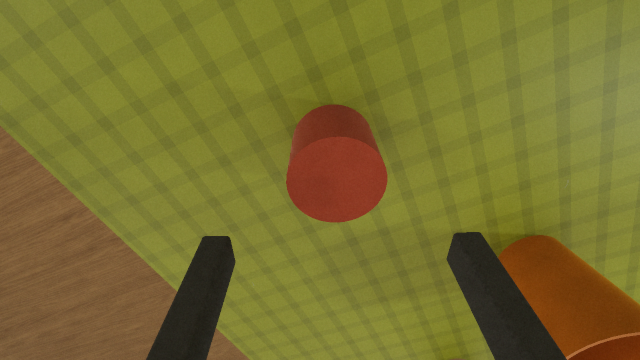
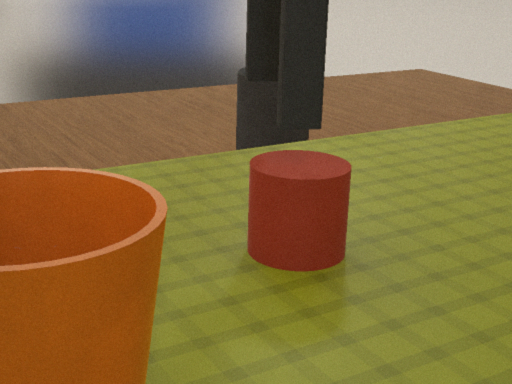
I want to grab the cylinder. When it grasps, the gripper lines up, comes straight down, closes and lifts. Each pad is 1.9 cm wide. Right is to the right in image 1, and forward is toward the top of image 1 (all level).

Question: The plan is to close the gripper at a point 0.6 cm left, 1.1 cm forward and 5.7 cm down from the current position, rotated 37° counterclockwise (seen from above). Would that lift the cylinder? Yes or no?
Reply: Yes
